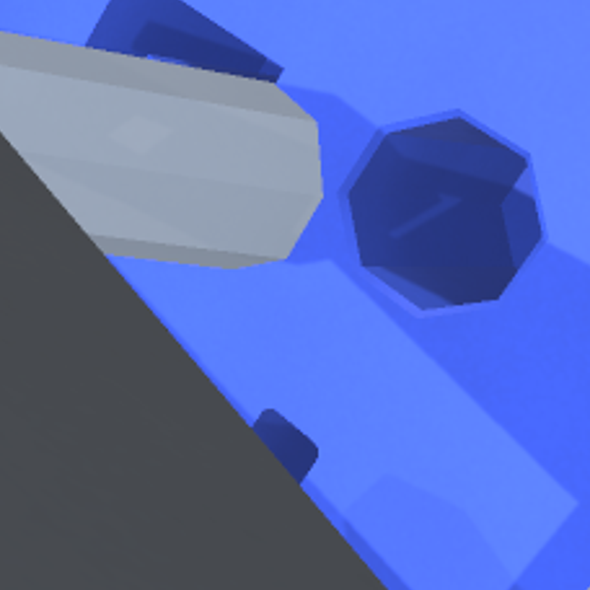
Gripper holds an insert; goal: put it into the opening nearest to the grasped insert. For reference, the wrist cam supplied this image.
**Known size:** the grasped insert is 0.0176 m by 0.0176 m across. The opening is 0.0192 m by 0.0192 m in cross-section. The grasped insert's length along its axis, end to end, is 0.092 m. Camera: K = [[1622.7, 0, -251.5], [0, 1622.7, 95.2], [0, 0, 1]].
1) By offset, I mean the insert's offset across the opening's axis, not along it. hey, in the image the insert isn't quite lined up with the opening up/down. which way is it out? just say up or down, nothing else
up
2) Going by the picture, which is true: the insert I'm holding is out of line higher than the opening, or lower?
higher
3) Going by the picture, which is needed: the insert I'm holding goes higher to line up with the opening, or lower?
lower
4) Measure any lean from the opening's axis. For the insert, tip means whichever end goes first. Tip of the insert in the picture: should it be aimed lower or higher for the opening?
higher
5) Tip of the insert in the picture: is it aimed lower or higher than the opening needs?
lower
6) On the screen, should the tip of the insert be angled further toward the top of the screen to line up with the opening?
Yes
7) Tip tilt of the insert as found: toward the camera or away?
As found, the tip is tilted 18° toward the camera.
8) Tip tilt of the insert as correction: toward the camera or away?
As correction, the tip should be tilted 18° away from the camera.
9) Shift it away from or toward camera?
Toward
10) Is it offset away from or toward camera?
Away
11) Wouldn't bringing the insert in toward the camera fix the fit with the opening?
Yes
